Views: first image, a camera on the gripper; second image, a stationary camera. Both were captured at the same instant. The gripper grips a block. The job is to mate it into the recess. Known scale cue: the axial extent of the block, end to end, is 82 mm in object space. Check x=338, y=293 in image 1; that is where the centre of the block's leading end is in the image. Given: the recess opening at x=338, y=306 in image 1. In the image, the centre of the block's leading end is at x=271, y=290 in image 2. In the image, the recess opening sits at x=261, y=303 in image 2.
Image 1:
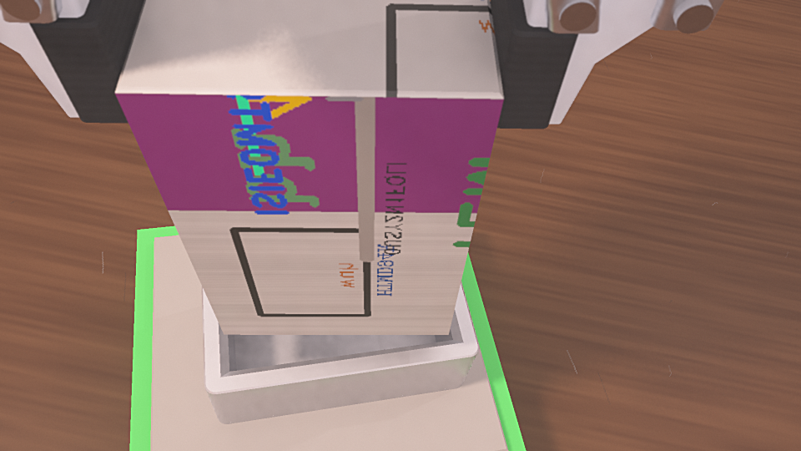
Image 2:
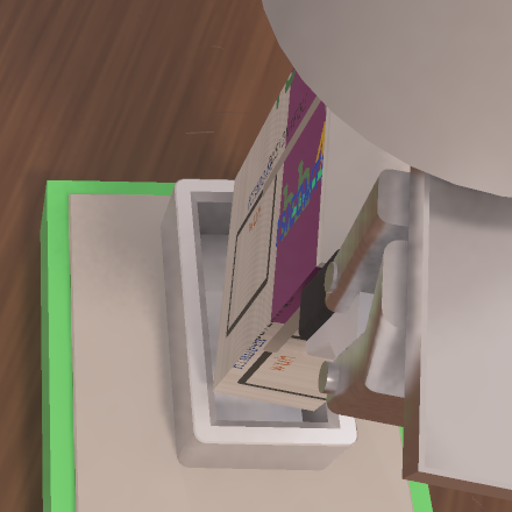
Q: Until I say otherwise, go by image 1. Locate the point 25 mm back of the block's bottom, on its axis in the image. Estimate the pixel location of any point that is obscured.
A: x=334, y=241
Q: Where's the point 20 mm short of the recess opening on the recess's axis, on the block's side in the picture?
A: x=339, y=267
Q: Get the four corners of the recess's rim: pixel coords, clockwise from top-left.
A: x=224, y=276, x=432, y=252, x=454, y=336, x=228, y=368
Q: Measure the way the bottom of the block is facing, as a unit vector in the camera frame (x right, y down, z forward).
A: [-0.04, 0.56, 0.83]
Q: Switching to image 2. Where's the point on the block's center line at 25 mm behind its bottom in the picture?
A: x=301, y=252
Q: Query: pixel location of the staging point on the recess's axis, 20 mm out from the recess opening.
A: x=282, y=269
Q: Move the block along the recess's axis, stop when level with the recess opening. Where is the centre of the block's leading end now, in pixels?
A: x=263, y=303
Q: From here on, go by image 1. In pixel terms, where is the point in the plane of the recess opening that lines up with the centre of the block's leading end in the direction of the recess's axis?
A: x=338, y=308
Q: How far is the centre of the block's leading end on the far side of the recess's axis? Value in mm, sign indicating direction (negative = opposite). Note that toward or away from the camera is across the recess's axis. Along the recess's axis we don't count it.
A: -0.6
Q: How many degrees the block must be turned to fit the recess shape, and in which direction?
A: 10° counterclockwise
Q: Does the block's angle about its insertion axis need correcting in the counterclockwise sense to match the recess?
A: Yes.
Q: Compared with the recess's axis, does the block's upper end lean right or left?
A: Left
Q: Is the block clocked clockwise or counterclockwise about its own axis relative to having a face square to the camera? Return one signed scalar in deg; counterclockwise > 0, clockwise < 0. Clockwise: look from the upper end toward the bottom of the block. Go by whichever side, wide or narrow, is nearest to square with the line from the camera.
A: -7
